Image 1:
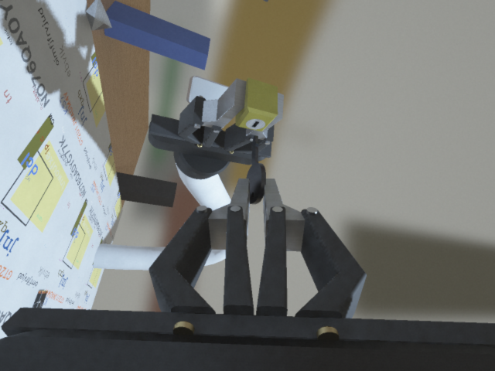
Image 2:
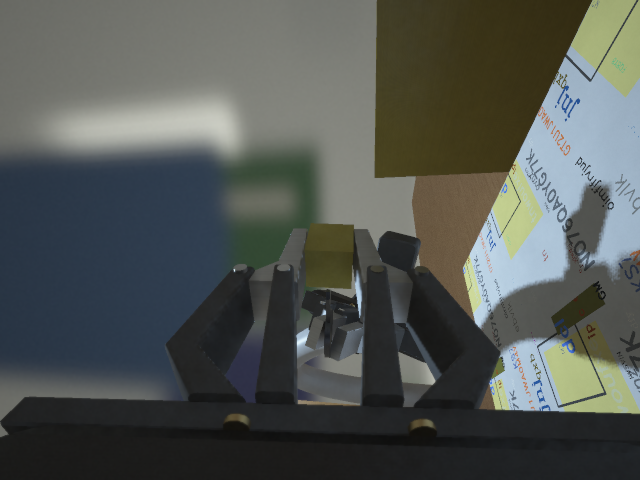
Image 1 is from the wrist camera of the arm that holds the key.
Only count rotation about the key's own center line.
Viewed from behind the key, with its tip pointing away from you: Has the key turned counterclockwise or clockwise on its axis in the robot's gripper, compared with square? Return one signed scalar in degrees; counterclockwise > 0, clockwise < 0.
-24
